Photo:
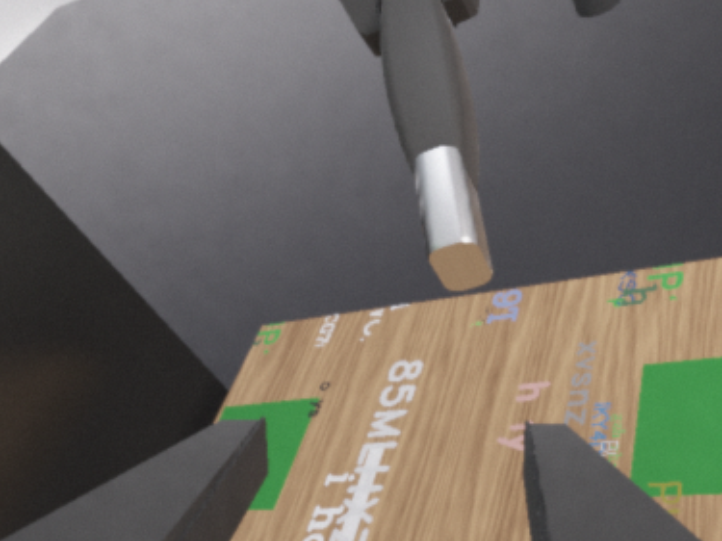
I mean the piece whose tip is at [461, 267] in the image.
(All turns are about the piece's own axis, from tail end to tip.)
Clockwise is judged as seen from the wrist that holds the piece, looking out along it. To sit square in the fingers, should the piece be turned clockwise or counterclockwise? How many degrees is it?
Clockwise, 4.8 degrees
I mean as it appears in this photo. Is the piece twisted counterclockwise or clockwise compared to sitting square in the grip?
Clockwise
